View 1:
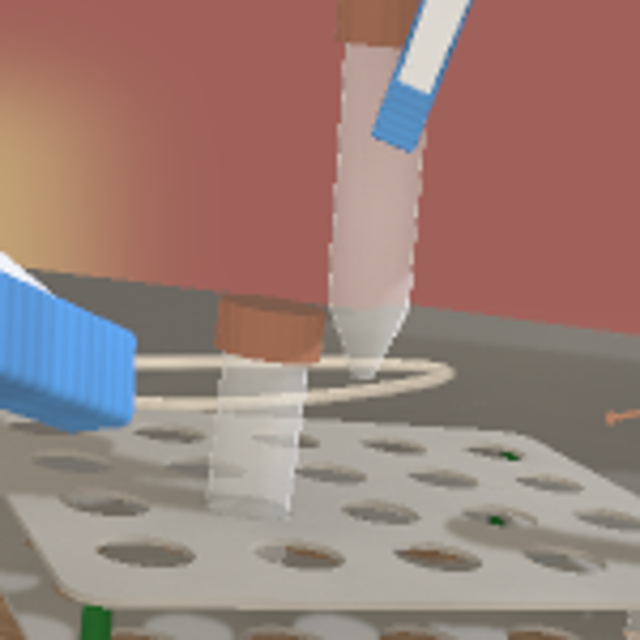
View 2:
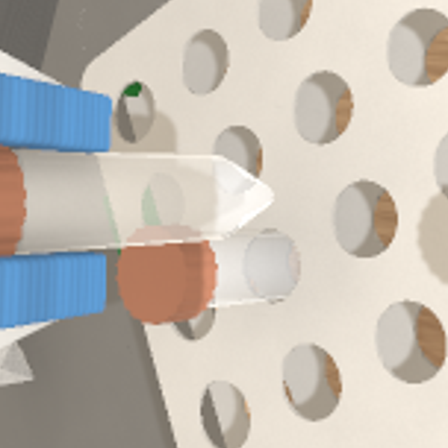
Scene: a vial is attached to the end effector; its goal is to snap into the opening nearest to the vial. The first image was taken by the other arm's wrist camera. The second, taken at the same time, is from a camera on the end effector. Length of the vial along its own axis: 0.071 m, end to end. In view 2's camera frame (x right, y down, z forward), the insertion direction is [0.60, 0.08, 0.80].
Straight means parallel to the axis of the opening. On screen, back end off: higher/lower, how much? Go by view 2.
Lower, 2°

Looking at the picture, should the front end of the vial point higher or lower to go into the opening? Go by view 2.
lower

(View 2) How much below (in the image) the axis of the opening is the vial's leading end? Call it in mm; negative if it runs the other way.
-4.6

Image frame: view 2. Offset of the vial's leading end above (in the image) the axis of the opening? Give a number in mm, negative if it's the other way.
4.6

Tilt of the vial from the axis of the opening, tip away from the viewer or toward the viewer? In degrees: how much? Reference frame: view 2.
Toward, 4°

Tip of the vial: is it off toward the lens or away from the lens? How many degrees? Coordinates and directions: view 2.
Toward the lens, 4°

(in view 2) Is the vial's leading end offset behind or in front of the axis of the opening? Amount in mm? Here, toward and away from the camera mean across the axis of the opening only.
Behind, 7.3 mm
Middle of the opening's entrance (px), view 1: (378, 511)
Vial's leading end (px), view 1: (362, 377)
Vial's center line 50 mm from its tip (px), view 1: (383, 116)
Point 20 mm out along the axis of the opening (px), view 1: (393, 416)
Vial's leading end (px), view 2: (266, 196)
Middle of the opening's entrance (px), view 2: (363, 219)
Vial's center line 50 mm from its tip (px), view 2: (58, 201)
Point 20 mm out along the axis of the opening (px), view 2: (311, 219)
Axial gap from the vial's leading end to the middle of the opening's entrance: 25.9 mm
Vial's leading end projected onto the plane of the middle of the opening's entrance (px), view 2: (336, 198)
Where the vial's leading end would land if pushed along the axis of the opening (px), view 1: (344, 500)

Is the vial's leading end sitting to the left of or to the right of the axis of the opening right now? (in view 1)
Left

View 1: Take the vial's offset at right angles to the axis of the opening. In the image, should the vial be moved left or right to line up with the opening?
Right
